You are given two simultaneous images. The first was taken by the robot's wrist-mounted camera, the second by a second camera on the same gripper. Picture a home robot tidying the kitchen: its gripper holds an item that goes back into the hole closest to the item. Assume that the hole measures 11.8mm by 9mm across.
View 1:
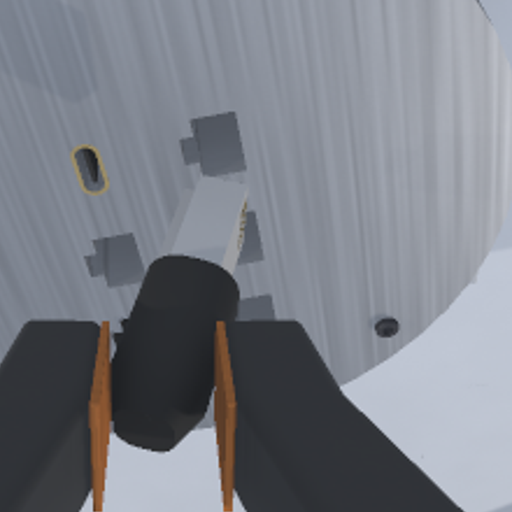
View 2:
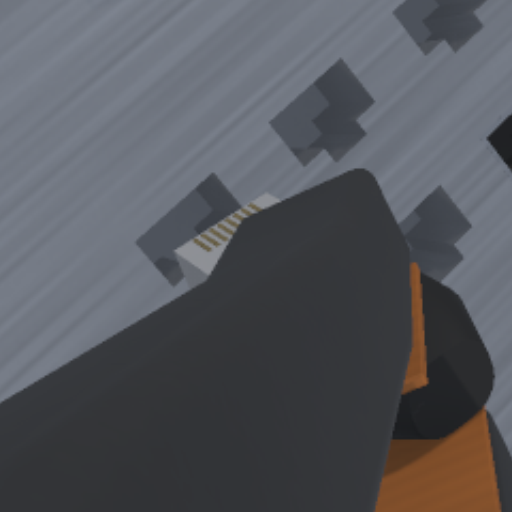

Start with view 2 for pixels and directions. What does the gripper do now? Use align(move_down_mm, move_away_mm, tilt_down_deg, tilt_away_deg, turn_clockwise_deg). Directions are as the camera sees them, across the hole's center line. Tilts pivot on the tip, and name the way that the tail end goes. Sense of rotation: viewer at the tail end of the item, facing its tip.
align(-0.8, -0.2, -11, -17, -12)

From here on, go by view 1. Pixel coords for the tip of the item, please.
[223, 207]

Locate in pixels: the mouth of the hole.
[219, 145]

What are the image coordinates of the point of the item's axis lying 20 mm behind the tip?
[183, 319]

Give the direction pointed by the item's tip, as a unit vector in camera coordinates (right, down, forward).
[0.29, -0.69, 0.66]

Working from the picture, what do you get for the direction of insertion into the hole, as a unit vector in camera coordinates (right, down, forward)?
[-0.05, -0.67, 0.74]

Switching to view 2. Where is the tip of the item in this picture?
[229, 246]

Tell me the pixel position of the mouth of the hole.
[193, 229]

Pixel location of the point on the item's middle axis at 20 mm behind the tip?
[337, 315]

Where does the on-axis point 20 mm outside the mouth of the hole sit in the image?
[248, 241]

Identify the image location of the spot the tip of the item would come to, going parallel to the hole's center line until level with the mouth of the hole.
[193, 237]

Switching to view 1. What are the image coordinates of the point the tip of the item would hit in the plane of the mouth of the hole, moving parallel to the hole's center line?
[214, 143]
